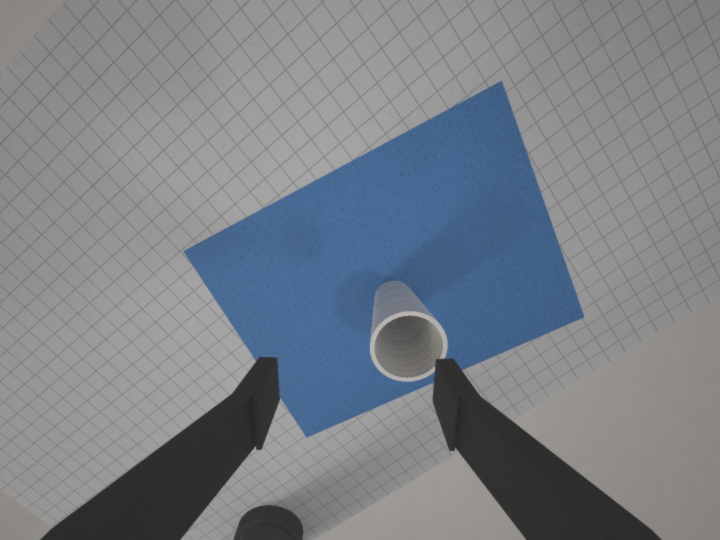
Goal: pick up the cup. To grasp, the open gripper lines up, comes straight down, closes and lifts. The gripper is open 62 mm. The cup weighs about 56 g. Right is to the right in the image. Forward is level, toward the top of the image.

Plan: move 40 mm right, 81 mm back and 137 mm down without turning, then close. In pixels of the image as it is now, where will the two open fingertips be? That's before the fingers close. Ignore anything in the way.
(367, 367) and (438, 368)

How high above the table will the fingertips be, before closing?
84 mm

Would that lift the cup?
No

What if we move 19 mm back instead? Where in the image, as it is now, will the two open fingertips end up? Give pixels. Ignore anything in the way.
(282, 419) and (430, 420)

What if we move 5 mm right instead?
(292, 378) and (446, 380)

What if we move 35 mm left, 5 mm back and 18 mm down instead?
(213, 364) and (349, 366)

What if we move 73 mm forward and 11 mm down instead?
(272, 190) and (437, 193)

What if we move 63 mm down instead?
(304, 316) and (409, 317)

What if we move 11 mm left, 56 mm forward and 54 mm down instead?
(275, 221) and (395, 223)

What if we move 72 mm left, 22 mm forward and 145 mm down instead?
(232, 251) and (307, 252)

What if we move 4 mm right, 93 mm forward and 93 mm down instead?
(313, 155) and (414, 156)
